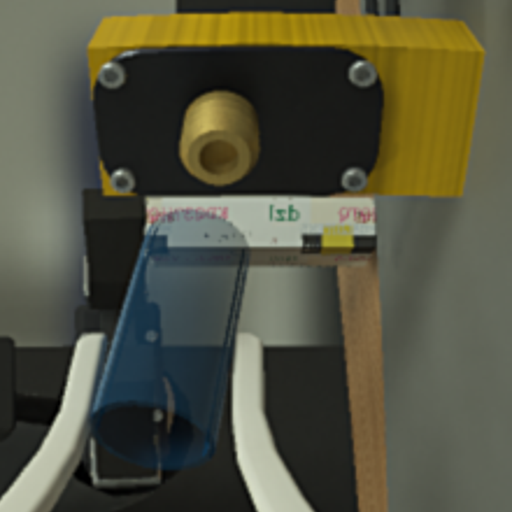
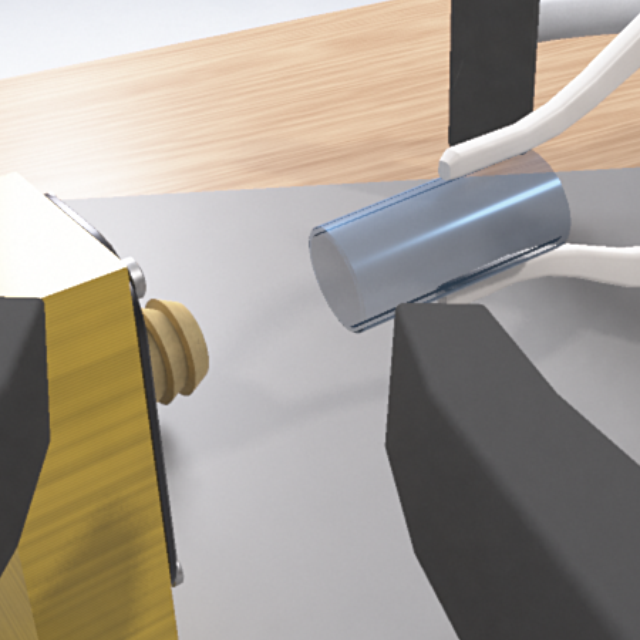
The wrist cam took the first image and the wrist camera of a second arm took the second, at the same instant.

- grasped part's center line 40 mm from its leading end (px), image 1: (154, 427)
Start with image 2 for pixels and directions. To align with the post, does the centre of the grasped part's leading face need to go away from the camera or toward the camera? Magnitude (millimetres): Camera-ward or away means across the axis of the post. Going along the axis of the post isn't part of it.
away, 5.5 mm
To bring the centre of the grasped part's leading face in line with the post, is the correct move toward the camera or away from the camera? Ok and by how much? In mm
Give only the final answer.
away, 5.5 mm
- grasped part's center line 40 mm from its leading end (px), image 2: (526, 201)
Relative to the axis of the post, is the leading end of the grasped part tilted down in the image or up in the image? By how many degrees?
down, 0.2°
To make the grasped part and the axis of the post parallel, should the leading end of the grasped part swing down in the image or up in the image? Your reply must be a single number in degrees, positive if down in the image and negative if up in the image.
-0.2
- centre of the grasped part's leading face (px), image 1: (197, 248)
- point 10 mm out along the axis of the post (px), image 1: (217, 180)
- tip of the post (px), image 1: (218, 157)
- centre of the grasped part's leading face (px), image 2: (335, 280)
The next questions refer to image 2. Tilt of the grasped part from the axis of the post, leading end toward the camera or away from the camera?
away
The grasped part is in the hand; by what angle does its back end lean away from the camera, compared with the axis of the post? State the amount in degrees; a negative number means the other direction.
-12.0
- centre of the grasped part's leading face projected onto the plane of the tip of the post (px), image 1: (204, 176)
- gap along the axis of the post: 27.6 mm
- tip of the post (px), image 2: (188, 339)
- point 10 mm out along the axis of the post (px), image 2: (238, 319)
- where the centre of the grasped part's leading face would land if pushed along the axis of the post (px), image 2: (200, 335)
